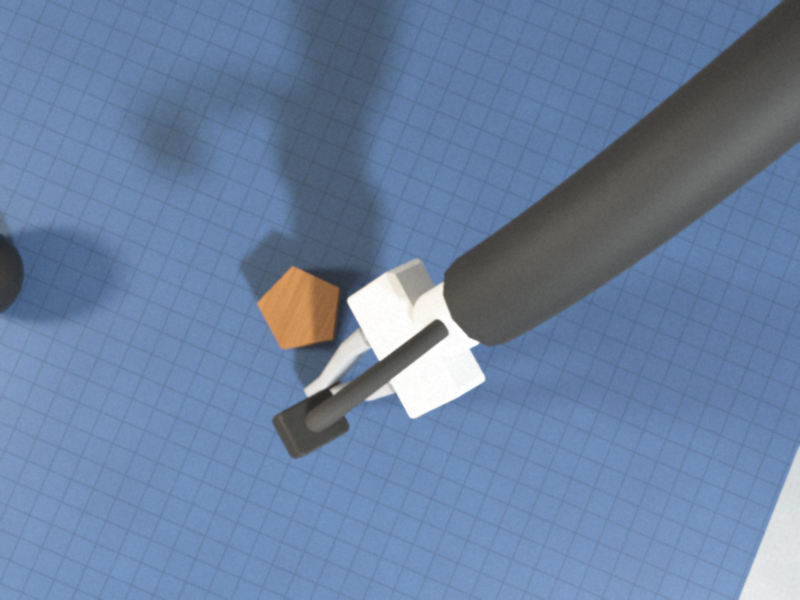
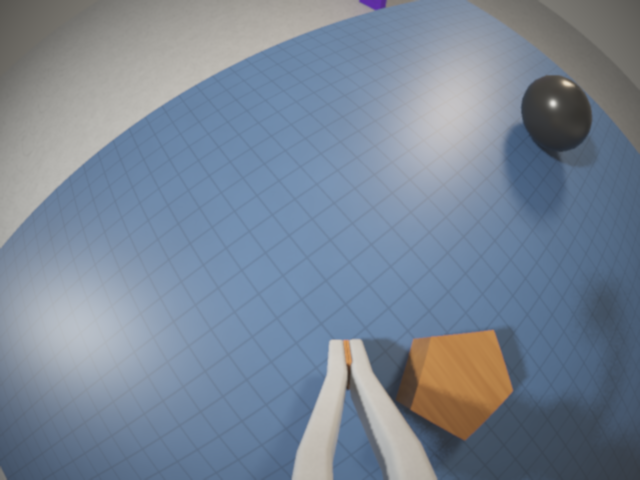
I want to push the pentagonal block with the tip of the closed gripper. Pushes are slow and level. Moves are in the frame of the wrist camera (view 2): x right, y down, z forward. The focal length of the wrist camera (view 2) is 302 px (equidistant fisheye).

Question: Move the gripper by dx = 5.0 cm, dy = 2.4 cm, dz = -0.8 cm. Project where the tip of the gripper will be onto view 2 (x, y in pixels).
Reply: [432, 391]

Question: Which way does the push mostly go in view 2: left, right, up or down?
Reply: right

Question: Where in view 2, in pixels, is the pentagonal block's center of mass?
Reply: [453, 380]

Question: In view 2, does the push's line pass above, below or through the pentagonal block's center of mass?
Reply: Below it

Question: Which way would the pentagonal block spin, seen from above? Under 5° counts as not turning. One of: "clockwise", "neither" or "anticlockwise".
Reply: anticlockwise
